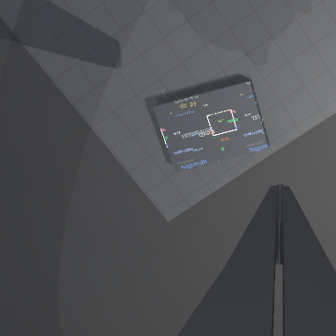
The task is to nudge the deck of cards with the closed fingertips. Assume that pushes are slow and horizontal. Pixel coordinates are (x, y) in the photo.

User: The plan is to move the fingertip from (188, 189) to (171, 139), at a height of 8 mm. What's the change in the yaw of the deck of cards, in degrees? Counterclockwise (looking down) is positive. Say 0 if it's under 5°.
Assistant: -31
